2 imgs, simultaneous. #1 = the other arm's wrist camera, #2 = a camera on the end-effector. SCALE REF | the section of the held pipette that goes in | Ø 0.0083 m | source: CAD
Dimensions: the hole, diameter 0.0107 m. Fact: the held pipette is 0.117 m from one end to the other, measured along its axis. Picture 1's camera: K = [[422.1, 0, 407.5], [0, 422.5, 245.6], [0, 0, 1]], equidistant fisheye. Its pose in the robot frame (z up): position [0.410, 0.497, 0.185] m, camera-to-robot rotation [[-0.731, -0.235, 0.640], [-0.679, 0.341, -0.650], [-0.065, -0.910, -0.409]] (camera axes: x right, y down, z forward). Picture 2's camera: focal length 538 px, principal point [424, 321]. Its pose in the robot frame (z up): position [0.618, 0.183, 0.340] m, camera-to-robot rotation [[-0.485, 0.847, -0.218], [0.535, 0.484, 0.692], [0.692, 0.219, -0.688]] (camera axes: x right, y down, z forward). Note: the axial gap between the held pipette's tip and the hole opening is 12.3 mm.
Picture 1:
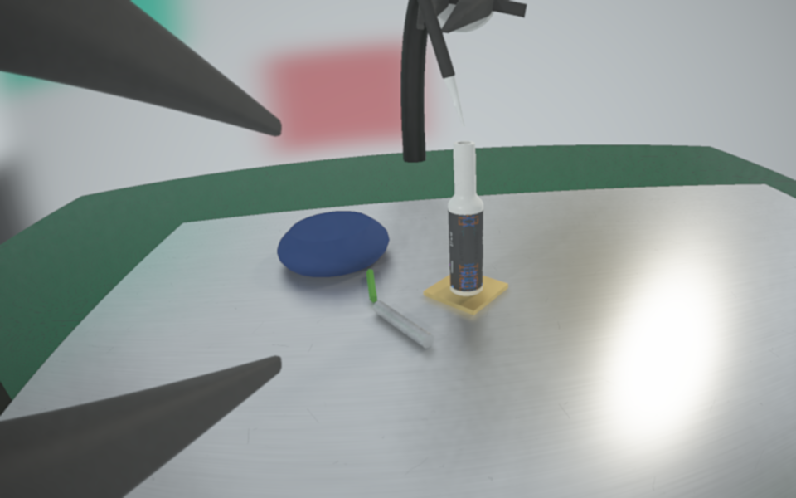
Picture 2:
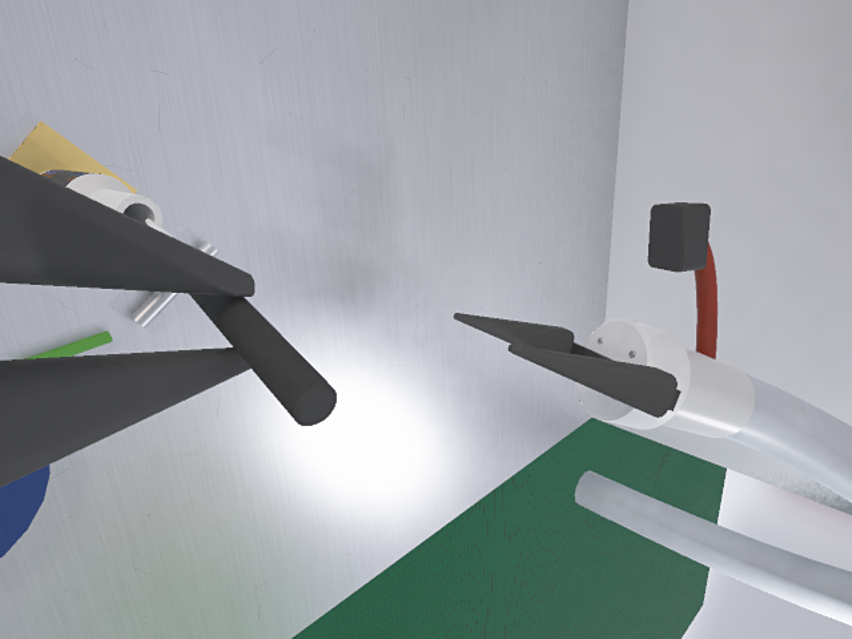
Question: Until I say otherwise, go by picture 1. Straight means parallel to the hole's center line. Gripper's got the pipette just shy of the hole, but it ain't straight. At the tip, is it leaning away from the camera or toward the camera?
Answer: Toward

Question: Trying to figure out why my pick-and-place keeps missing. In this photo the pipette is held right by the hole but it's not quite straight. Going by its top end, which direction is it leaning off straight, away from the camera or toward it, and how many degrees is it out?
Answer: Away from the camera, 2°

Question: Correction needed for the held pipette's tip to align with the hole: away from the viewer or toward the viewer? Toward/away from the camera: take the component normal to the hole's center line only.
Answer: toward

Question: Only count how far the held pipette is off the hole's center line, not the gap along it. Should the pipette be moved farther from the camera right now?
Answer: No

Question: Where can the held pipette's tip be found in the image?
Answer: [463, 126]

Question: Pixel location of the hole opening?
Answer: [464, 142]

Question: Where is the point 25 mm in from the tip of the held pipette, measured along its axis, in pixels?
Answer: [454, 94]

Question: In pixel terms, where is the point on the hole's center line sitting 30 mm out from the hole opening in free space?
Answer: [462, 102]

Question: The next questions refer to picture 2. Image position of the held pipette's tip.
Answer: [147, 220]

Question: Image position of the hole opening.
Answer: [139, 218]

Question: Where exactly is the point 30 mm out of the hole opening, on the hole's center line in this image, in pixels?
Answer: [169, 226]

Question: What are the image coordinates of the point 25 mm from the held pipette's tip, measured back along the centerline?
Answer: [171, 247]

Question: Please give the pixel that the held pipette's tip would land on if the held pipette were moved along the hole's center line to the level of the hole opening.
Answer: [136, 217]

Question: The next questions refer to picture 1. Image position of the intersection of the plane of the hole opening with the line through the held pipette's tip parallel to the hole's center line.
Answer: [464, 142]
